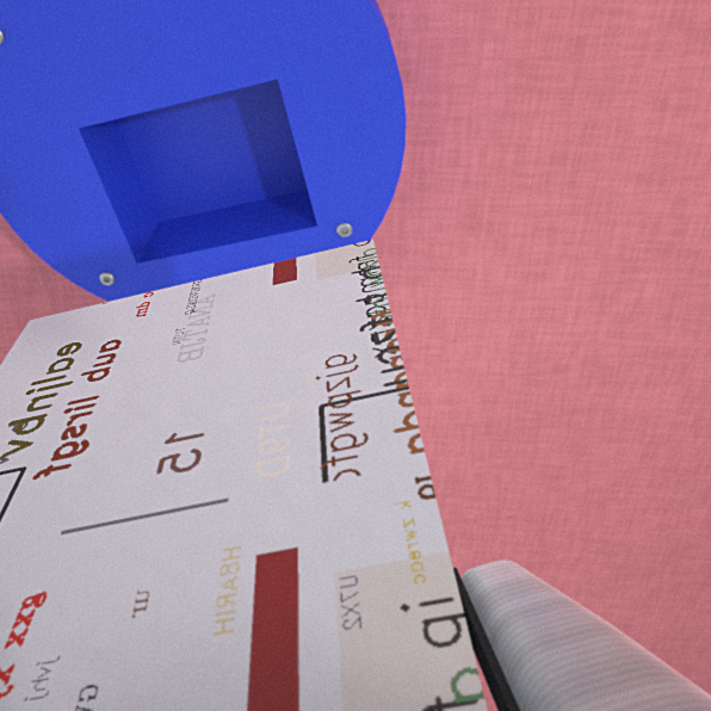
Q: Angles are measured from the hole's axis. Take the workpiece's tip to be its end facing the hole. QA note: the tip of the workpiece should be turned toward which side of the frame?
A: Right
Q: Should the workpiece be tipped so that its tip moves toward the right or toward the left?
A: Its tip should move toward the right.
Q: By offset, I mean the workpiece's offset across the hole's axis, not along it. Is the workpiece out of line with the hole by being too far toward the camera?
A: Yes
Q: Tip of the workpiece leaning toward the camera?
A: No
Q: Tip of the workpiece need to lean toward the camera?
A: Yes
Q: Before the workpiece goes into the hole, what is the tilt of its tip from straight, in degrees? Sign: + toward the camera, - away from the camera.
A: -4°
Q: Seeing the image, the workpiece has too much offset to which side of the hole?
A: The right
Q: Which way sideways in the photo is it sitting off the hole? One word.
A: right
